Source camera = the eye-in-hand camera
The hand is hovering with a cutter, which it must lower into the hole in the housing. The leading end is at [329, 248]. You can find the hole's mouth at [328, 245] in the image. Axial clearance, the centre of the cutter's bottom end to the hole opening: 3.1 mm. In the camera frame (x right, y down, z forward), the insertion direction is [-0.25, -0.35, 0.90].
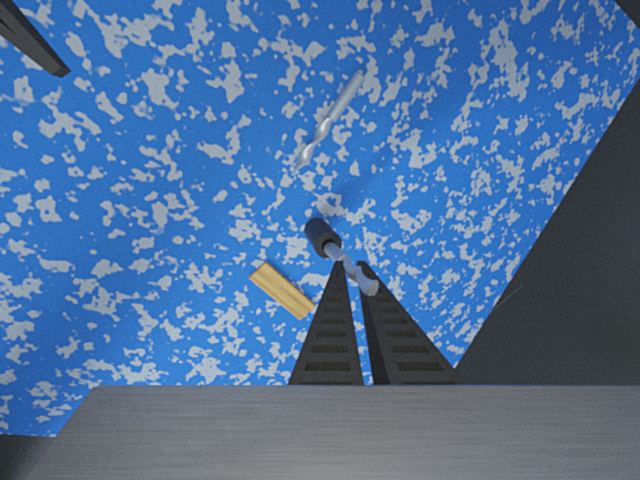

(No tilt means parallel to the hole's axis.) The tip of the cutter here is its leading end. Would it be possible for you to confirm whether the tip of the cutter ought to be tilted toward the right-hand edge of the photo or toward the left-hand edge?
It ought to be tilted toward the left-hand edge.

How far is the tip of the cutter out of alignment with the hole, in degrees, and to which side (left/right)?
2 degrees, right

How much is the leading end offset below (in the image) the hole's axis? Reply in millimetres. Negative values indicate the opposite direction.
+1

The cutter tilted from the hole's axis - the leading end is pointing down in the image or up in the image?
Down

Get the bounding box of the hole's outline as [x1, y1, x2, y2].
[321, 238, 335, 251]

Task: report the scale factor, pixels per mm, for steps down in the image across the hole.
1.5

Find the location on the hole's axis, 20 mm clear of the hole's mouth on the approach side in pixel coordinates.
[338, 258]

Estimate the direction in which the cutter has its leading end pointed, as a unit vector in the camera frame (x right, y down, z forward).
[-0.22, -0.24, 0.95]

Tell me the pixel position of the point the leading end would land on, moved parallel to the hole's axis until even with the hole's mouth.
[328, 246]

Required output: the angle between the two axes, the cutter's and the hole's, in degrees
7°
